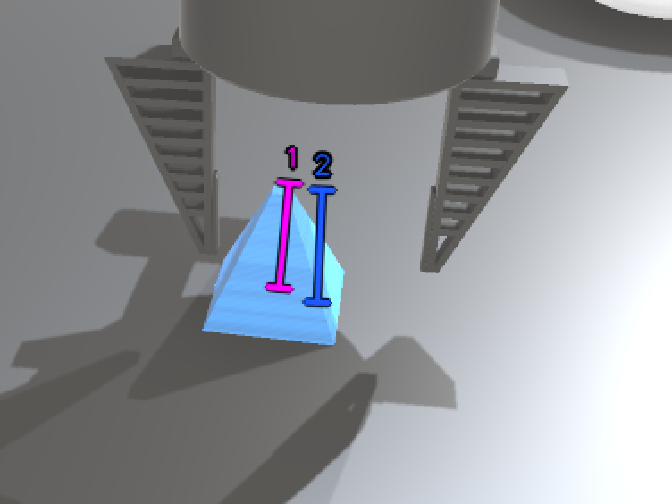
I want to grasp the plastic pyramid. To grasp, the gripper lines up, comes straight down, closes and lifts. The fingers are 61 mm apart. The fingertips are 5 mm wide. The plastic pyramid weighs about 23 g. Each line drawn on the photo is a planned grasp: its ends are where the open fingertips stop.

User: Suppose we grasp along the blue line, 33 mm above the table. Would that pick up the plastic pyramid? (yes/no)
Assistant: no
